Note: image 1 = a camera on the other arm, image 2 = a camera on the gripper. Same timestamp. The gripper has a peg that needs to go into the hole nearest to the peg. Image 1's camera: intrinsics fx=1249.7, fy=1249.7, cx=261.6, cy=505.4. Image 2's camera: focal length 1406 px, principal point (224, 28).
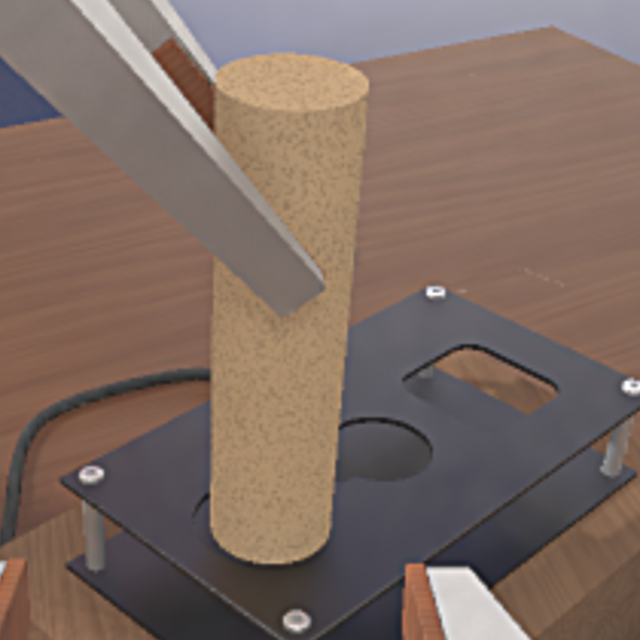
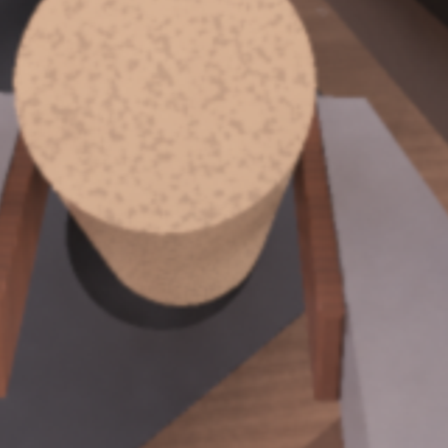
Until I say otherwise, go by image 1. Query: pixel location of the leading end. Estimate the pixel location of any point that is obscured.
(270, 523)
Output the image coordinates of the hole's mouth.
(261, 520)
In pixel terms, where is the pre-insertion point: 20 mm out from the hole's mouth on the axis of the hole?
(264, 451)
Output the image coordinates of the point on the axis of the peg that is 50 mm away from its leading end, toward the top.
(279, 336)
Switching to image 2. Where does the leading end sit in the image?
(181, 218)
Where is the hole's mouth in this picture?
(163, 230)
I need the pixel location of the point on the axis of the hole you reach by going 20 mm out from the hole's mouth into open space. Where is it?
(159, 214)
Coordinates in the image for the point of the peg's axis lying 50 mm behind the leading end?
(176, 171)
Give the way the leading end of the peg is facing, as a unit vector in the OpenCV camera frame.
[-0.01, 0.25, 0.97]
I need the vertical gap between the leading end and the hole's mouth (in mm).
1 mm
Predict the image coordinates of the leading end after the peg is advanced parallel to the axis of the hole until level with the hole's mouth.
(181, 219)
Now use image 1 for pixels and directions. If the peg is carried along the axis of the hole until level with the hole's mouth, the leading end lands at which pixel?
(270, 528)
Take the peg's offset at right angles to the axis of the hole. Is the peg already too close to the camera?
Yes
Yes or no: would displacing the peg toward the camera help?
No
